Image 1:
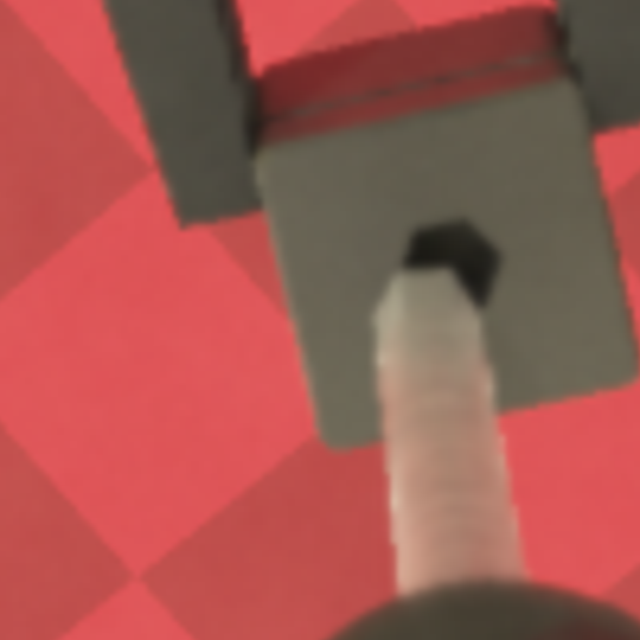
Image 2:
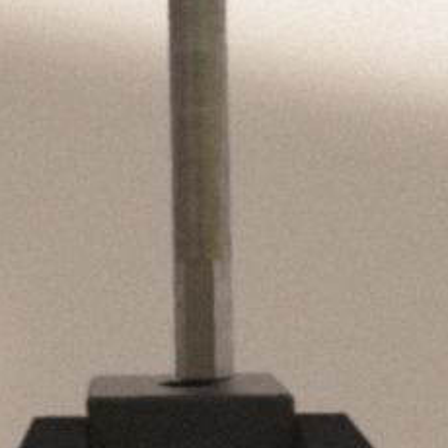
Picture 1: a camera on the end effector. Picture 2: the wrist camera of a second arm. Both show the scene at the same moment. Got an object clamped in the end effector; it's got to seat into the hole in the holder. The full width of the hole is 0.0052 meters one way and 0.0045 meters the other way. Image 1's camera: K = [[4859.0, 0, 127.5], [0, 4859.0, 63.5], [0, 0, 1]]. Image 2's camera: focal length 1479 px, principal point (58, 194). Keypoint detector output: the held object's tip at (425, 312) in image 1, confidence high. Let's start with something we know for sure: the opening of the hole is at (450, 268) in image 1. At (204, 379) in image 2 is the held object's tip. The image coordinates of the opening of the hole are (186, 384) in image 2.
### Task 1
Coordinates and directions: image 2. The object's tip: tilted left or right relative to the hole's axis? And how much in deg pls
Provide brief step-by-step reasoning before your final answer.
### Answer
Tip at (204, 379)
20 mm back along its center line: (199, 139)
If it were straight, that would be at (199, 139)
The difference has a component of 0.0 px left
At about 12.04 px/mm, that's 0.0 / 12.04 = 0.0 mm
Its rear end leans asin(0.0 / 20) = 0° that way
So: 0°
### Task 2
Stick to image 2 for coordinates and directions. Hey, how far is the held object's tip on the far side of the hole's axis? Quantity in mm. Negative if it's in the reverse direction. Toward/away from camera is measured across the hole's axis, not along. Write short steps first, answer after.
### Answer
Tip at (204, 379), hole at (186, 384)
Gap along the axis ≈ 0.2 mm
Pushed straight in, it lands at (204, 381)
Its miss has a component of 2.7 px farther from the camera
Scale that way ≈ 1.41 px/mm
Offset = 2.7 / 1.41 = 1.9 mm
So: 1.9
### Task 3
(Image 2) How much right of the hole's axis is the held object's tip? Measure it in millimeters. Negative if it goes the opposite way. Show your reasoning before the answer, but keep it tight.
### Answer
Tip at (204, 379), hole at (186, 384)
Gap along the axis ≈ 0.2 mm
Pushed straight in, it lands at (204, 381)
Its miss has a component of 18.5 px right
Scale that way ≈ 12.15 px/mm
Offset = 18.5 / 12.15 = 1.5 mm
So: 1.5
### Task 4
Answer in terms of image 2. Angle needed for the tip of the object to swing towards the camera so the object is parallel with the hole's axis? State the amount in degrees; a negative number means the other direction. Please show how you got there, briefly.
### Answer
If it were straight, the object would be seen about 83° from end-on
It's seen about 83° from end-on
Its rear end leans 83 - 83 = 0°
So: 0
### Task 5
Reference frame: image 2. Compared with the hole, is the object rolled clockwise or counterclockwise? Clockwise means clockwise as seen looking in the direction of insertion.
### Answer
clockwise
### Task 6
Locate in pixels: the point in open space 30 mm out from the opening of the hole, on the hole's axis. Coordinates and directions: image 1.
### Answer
(474, 414)
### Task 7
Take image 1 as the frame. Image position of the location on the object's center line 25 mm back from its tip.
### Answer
(442, 436)
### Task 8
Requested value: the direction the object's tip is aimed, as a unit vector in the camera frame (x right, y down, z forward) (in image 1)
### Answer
[0.03, -0.16, 0.99]
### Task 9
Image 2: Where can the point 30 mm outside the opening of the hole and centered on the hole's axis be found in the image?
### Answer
(178, 19)
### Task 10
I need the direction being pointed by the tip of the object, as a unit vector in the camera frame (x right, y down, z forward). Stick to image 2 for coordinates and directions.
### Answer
[0.02, 1.00, -0.01]
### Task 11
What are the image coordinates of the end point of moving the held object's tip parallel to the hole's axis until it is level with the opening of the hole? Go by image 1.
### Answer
(425, 312)
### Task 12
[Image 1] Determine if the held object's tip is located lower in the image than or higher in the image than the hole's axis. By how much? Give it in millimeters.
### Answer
2.1 mm lower
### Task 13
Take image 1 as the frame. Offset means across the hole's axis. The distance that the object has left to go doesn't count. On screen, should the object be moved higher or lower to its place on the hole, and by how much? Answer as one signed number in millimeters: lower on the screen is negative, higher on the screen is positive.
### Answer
+2.1 mm
